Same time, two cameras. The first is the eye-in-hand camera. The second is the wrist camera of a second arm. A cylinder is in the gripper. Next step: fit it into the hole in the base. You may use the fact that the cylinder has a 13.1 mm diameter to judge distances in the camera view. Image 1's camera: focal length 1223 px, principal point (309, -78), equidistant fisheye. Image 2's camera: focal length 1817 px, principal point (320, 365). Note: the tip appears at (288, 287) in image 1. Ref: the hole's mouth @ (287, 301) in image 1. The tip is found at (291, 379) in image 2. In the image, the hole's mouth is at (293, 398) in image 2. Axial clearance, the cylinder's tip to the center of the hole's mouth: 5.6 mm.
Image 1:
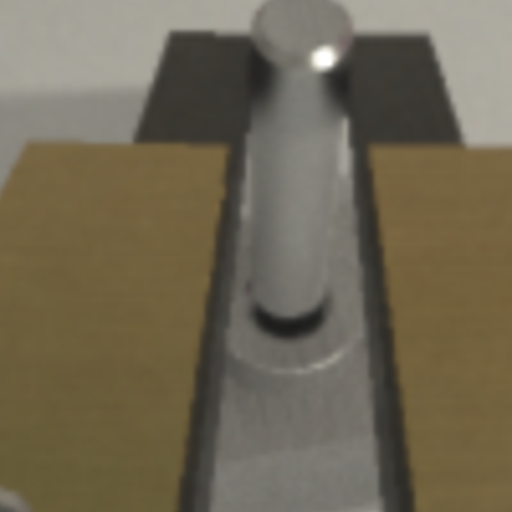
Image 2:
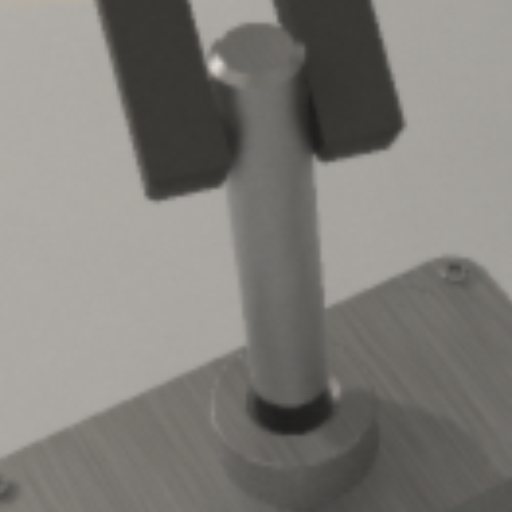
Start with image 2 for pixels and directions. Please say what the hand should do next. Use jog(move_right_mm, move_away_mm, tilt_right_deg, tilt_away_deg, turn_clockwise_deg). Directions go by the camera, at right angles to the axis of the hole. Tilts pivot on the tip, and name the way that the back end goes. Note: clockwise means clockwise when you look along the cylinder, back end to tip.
jog(0.0, 0.1, -1, 0, 0)
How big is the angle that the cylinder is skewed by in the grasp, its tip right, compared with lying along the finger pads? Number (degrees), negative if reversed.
2
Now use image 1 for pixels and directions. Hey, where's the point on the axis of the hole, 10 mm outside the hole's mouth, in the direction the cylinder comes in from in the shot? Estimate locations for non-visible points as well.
(289, 276)
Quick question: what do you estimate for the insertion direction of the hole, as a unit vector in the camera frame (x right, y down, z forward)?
[-0.05, 0.69, 0.72]
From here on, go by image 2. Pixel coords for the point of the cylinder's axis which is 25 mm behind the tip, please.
(280, 283)
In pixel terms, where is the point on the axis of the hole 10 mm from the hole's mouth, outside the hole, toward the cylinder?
(288, 363)
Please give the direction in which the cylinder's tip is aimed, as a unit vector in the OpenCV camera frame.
[0.05, 0.61, 0.79]
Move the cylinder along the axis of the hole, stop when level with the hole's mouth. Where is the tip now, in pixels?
(293, 399)
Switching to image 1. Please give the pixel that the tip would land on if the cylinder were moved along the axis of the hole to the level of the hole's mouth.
(287, 301)
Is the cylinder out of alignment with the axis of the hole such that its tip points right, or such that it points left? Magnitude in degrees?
1° right
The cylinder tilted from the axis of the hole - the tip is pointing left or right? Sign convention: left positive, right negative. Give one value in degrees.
-1
